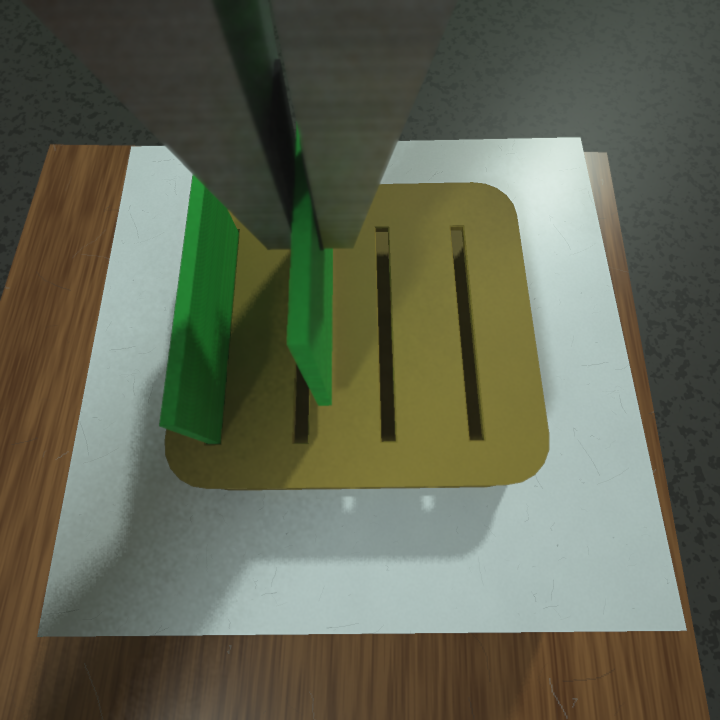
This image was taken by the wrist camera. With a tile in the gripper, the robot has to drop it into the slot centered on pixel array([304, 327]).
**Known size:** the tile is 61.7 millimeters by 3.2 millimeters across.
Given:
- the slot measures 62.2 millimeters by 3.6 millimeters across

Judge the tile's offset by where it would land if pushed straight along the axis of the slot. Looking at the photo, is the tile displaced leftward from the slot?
No
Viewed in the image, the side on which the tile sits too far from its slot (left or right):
Right
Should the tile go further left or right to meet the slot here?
left
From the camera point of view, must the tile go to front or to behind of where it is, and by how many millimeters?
To front, 5.7 mm
